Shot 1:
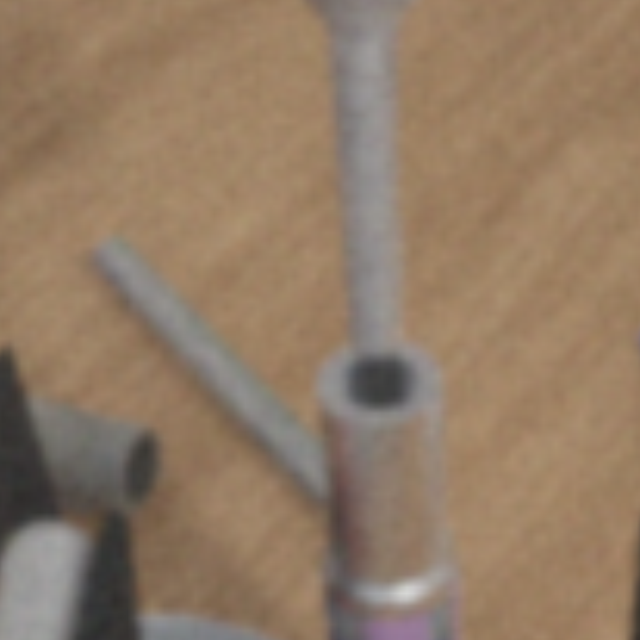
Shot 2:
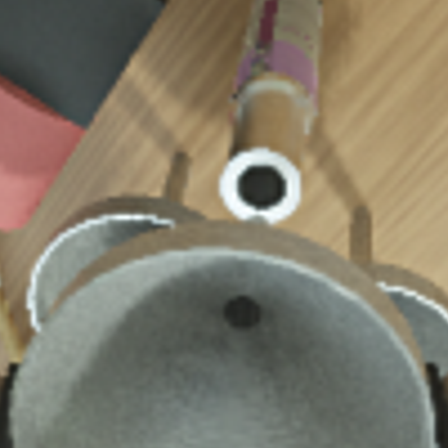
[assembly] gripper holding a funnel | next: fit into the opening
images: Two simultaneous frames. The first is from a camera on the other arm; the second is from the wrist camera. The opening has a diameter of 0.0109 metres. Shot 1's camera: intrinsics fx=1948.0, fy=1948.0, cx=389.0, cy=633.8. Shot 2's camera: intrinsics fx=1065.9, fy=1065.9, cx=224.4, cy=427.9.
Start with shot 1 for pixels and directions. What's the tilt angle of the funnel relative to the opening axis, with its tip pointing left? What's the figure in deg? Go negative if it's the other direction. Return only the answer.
1
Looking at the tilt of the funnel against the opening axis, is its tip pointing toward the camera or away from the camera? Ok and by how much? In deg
Toward, 10 degrees
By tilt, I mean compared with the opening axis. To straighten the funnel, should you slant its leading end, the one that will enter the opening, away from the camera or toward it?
away
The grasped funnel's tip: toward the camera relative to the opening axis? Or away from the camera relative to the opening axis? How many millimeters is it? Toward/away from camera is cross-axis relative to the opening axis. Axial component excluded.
Toward, 4.1 mm
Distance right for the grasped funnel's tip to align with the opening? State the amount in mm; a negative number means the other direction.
0.3
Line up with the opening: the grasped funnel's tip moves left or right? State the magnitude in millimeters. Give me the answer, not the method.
Right, 0.3 mm
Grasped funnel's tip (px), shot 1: (375, 344)
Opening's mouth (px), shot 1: (379, 381)
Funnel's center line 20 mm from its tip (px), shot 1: (369, 196)
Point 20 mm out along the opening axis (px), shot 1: (372, 257)
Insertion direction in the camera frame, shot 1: [0.04, 0.66, 0.75]
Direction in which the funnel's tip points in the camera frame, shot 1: [0.03, 0.78, 0.63]
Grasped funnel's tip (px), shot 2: (256, 228)
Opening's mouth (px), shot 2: (261, 187)
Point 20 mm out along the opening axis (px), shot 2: (254, 236)
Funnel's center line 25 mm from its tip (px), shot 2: (248, 276)
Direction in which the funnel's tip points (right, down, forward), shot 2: [0.08, -0.51, 0.86]
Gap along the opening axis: 9.8 mm
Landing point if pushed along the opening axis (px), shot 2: (260, 205)
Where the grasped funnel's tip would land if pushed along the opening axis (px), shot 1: (378, 402)
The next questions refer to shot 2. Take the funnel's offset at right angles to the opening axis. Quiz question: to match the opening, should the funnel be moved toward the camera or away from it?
Toward it
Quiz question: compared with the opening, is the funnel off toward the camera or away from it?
Away from it
